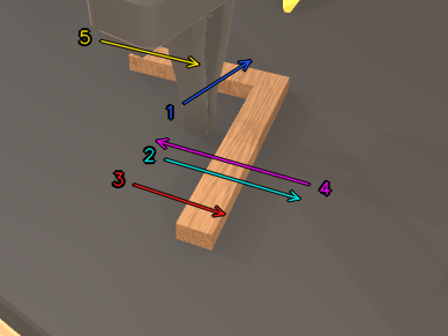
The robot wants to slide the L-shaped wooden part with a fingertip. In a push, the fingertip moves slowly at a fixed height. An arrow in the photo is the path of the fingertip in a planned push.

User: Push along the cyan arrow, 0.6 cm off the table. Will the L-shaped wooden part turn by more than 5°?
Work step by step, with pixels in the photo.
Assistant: The push goes from [165, 159] to [298, 198].
In the photo, it goes mostly right.
The center of mass is at [221, 113].
The push's line passes below the center of mass.
Pushing right, below the center of mass, turns it counterclockwise.
Answer: Yes.
